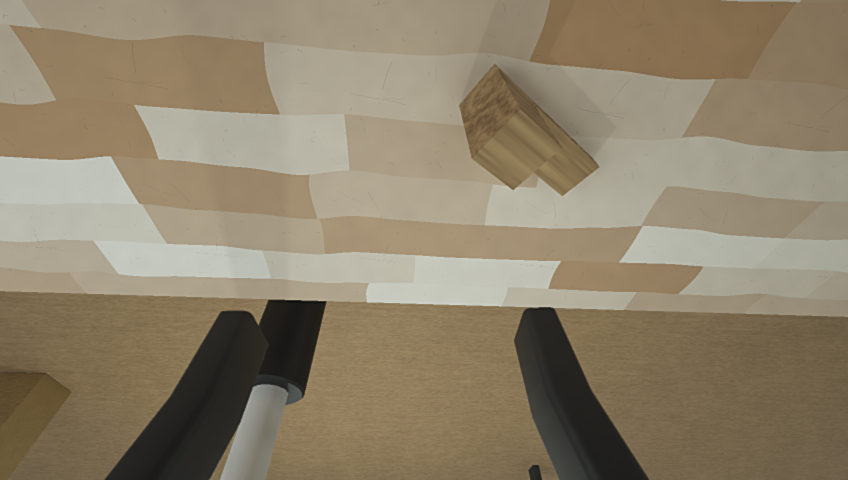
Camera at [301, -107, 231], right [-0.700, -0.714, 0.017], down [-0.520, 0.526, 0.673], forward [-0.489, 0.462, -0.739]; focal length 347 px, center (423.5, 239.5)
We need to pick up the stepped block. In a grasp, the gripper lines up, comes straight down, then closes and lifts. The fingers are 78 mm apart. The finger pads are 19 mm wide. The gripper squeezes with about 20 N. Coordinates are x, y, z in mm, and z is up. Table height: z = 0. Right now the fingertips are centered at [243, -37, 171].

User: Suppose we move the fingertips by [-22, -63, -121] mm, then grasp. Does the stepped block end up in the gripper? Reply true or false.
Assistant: false

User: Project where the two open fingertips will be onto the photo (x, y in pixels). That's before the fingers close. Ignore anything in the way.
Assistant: [442, 90] and [594, 90]
